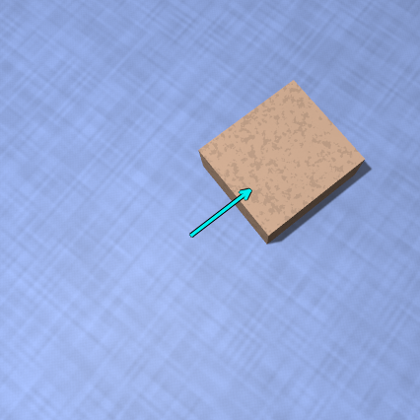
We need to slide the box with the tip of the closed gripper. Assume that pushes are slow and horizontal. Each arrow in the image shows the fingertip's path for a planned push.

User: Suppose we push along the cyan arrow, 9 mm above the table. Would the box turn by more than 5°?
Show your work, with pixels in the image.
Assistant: The push goes from (191, 235) to (249, 190).
In the image, it goes mostly right.
The center of mass is at (280, 162).
The push's line passes through the center of mass.
Pushing right, through the center of mass, slides it with almost no turn.
Answer: No
